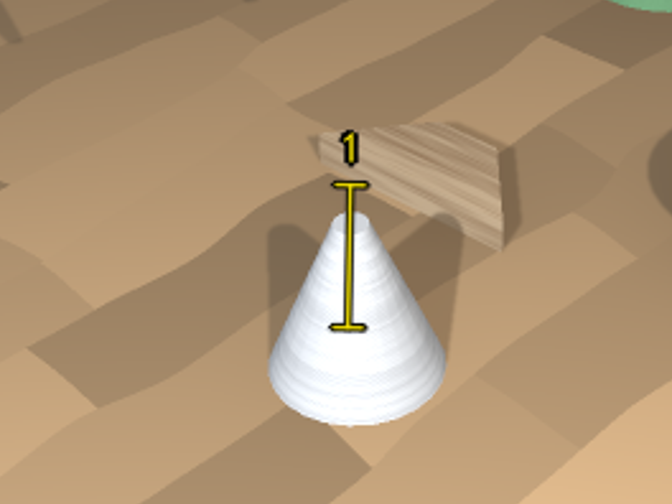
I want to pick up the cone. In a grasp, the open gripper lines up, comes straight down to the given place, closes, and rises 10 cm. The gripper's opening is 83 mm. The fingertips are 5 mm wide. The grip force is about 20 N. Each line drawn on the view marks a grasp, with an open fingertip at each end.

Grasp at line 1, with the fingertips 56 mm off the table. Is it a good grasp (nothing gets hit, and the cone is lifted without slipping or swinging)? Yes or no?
Yes
